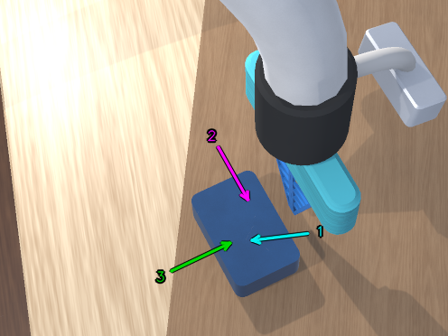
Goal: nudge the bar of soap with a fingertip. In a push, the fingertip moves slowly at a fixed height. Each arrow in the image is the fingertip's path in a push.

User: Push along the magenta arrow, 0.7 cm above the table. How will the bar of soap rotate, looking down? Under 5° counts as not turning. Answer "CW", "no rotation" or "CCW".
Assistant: CW
